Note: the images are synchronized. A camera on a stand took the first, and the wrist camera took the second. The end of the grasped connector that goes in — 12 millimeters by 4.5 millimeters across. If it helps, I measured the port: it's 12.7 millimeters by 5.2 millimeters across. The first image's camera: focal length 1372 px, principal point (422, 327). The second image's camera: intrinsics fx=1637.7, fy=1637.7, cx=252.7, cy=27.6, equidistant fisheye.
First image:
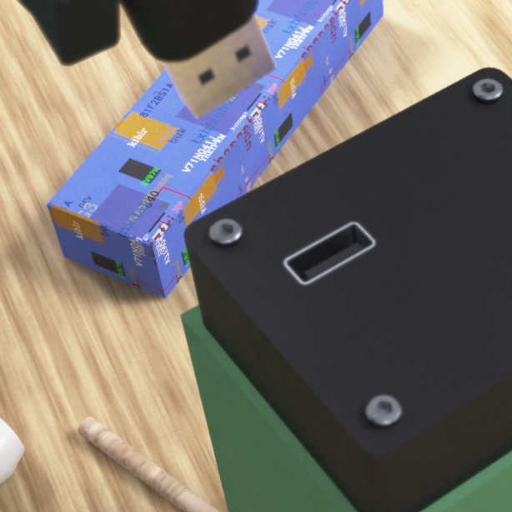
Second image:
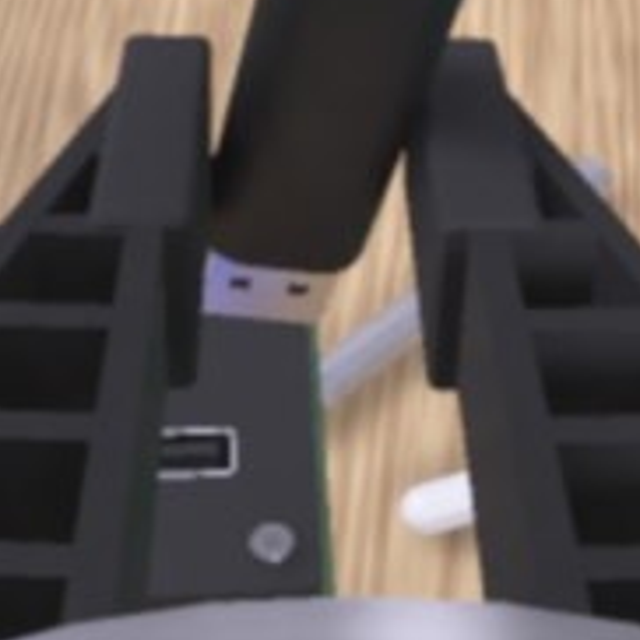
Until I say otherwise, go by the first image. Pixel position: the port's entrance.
(329, 252)
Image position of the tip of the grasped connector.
(229, 84)
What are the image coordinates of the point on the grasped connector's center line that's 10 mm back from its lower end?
(204, 30)
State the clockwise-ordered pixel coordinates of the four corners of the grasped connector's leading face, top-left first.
(180, 99), (260, 48), (278, 69), (197, 120)
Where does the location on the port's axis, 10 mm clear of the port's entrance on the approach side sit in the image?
(325, 207)
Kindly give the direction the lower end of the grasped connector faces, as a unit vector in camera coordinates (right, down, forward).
[0.17, 0.49, 0.86]
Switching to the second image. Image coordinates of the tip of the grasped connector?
(258, 299)
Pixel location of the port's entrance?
(176, 453)
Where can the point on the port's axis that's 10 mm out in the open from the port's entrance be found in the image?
(169, 412)
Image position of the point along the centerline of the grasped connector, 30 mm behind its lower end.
(324, 98)
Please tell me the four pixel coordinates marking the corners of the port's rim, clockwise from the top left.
(121, 435), (231, 431), (232, 471), (120, 475)
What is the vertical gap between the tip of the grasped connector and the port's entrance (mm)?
37.4 mm
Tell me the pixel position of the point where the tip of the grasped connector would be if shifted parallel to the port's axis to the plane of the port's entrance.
(268, 474)
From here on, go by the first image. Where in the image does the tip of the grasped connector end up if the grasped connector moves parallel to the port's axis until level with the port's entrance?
(259, 272)
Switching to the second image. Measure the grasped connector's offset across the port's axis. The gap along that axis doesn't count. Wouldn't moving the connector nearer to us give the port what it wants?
No
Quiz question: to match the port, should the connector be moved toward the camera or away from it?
Away from it
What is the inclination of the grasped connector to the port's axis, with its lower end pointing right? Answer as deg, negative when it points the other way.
-12
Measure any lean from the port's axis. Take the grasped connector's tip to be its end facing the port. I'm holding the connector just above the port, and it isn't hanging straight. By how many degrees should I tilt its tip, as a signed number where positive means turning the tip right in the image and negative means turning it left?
12°
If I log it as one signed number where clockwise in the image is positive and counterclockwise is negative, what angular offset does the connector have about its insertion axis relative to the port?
3°
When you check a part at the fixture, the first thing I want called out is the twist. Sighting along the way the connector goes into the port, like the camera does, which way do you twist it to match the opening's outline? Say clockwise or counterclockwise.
counterclockwise
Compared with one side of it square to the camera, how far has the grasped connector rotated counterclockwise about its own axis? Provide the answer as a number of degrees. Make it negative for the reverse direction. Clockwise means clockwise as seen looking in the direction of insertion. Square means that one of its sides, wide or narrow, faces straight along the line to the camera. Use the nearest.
14
